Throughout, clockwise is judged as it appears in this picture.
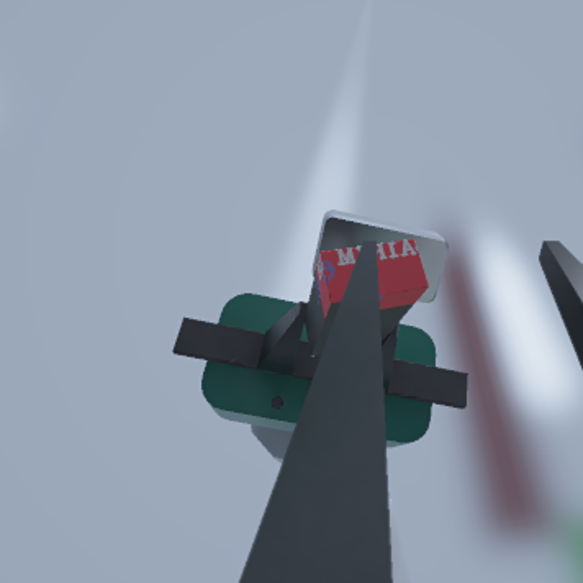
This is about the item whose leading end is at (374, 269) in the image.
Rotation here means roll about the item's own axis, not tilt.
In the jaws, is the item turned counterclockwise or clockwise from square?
counterclockwise
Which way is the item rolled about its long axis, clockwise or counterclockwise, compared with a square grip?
counterclockwise
